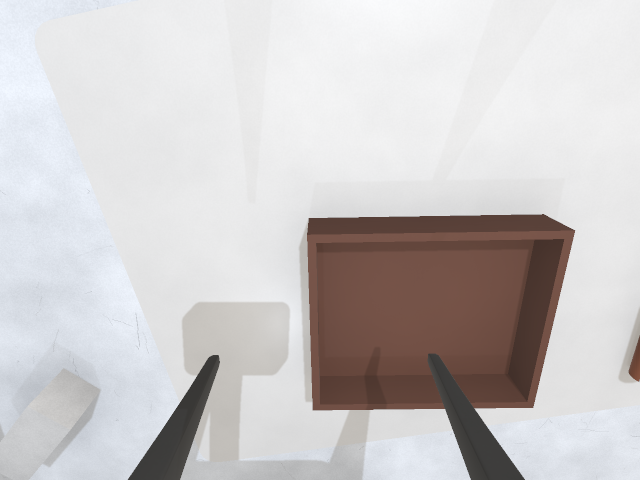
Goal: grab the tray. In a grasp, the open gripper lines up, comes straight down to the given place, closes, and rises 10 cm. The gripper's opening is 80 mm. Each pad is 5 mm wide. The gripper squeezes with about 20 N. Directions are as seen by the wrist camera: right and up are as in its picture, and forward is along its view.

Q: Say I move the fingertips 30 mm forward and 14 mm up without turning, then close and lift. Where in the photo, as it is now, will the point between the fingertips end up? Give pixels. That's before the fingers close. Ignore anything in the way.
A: (322, 308)

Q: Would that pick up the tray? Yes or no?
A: No
